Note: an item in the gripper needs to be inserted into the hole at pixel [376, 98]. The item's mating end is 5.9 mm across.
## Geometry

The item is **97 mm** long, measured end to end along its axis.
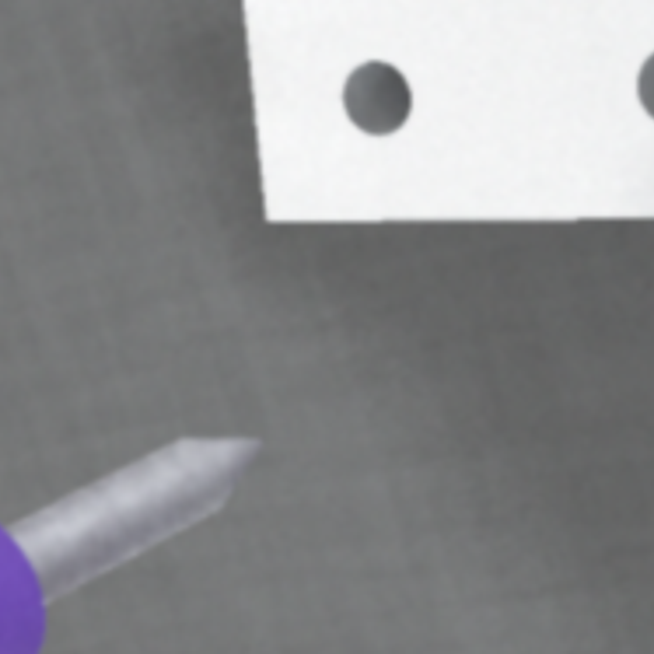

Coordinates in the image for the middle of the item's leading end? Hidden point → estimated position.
[257, 444]

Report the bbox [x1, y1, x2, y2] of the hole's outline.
[341, 59, 412, 137]

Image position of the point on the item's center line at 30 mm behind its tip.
[31, 563]

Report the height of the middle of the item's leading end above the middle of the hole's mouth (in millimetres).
33.4 mm

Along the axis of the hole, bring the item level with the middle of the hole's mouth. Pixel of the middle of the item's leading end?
[464, 321]

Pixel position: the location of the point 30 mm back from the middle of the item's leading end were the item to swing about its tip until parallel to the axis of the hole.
[31, 577]

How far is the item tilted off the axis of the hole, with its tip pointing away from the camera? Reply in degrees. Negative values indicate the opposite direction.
1

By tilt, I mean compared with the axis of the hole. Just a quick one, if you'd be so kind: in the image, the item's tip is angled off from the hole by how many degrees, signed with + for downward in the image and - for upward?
+2°

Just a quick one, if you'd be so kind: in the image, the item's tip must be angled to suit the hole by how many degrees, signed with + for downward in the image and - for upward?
-2°

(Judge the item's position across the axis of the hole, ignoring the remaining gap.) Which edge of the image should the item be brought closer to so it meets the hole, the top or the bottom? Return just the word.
top

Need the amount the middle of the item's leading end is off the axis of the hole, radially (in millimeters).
20.0 mm

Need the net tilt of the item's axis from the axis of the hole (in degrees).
2 deg
